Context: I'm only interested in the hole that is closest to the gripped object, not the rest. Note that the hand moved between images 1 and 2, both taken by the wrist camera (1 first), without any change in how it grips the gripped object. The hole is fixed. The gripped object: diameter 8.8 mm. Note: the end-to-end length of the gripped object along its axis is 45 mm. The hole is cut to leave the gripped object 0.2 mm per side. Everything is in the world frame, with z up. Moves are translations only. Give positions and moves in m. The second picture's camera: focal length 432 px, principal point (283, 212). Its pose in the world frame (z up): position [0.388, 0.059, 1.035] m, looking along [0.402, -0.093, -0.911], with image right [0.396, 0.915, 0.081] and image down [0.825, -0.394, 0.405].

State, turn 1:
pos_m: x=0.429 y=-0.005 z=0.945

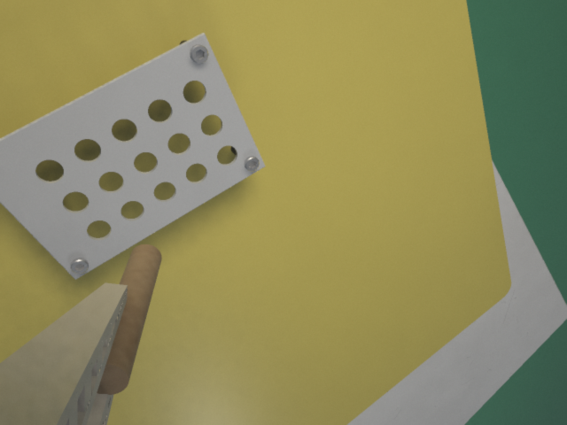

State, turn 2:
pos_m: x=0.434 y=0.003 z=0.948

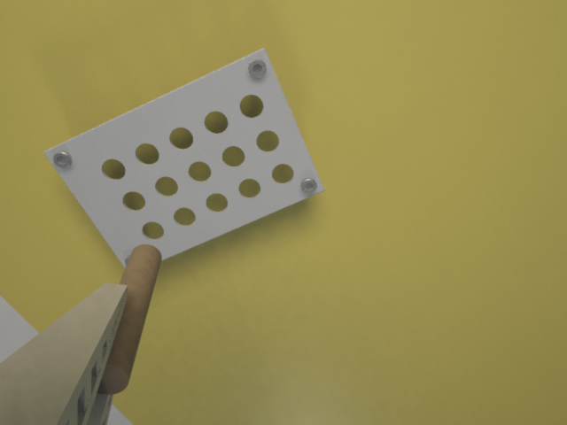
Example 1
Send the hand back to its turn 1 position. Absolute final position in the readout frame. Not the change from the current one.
x=0.429 y=-0.005 z=0.945
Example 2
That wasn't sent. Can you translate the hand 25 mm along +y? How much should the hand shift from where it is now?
x=0.000 y=0.025 z=0.000
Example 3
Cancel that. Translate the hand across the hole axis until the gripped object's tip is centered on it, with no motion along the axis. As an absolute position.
x=0.432 y=0.000 z=0.948
